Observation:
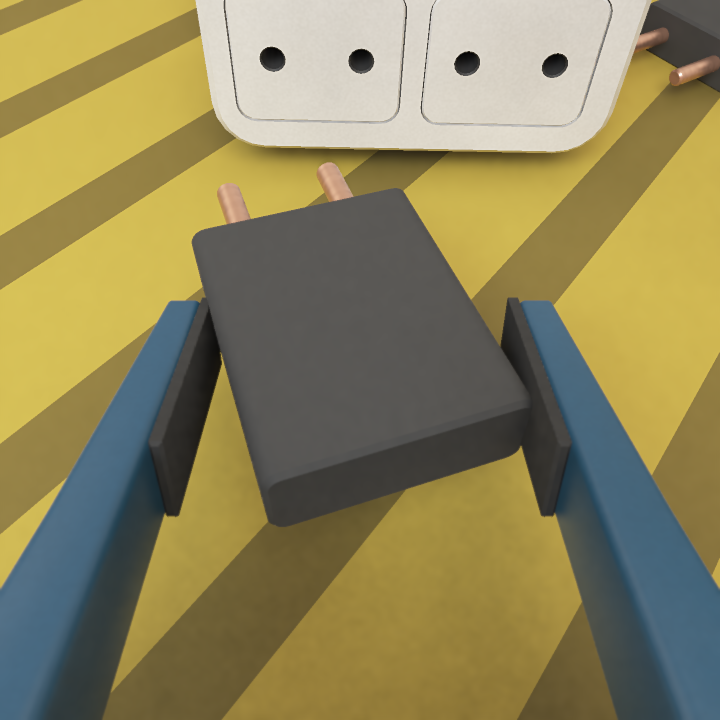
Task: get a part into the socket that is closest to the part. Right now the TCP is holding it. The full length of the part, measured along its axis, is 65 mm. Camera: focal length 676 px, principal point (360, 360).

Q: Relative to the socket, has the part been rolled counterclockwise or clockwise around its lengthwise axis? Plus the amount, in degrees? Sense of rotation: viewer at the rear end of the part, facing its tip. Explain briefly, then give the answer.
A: Across its tip, its midline runs from (216, 193) to (337, 168)
Matched to the socket, that would run from (216, 192) to (337, 170)
So it's rolled about 1° counterclockwise
So: counterclockwise, 1 degree
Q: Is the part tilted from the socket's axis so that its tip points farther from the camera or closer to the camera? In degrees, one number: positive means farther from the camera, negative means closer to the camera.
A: 4
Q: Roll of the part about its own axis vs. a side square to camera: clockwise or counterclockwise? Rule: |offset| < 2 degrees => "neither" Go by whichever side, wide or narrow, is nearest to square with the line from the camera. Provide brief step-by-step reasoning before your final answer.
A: Across its tip, its midline runs from (216, 193) to (337, 168)
Square to the camera, that would run from (221, 205) to (334, 156)
So it's rolled about 14° clockwise
So: clockwise
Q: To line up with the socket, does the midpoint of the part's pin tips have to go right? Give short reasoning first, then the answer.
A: Tip at (278, 181), socket at (317, 60)
Gap along the axis ≈ 35.7 mm
Pushed straight in, it lands at (290, 80)
Its miss has a component of 24.6 px left
Scale that way ≈ 4.65 px/mm
Offset = 24.6 / 4.65 = 5.3 mm
So: yes
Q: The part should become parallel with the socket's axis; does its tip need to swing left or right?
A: right
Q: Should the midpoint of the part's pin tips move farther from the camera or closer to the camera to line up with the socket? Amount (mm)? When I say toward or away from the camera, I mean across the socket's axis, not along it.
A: closer, 5.5 mm
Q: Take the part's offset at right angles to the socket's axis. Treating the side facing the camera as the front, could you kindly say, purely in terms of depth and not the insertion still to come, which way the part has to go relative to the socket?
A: Toward the front
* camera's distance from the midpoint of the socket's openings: 15.9 cm
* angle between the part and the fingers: 24 degrees
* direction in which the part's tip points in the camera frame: [-0.33, -0.74, 0.59]
